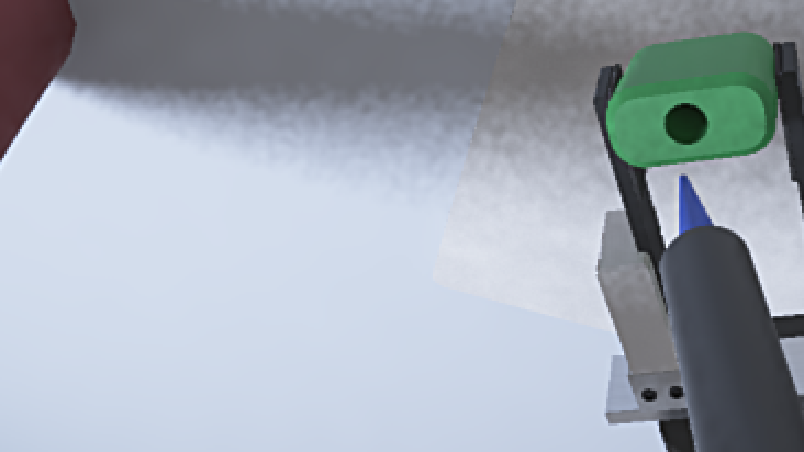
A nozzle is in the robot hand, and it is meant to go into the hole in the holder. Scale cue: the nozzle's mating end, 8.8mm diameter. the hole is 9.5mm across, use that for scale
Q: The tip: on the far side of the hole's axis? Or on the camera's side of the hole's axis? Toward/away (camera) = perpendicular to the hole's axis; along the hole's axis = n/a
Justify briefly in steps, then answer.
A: Tip at (683, 178), hole at (686, 124)
Gap along the axis ≈ 20.4 mm
Pushed straight in, it lands at (693, 139)
Its miss has a component of 13.1 px away from the camera
Scale that way ≈ 4.34 px/mm
Offset = 13.1 / 4.34 = 3.0 mm
Final answer: Far side
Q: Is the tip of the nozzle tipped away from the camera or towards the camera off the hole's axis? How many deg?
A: 1° towards
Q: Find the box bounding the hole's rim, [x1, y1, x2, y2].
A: [663, 103, 708, 144]
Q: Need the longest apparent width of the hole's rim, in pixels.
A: 45
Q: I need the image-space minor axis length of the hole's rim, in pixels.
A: 41
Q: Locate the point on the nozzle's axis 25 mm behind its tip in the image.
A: (700, 244)
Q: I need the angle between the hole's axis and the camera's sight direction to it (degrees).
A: 22
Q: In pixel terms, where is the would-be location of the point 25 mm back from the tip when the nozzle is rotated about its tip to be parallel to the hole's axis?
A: (668, 236)
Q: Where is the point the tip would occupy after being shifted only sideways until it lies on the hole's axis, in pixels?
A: (675, 161)
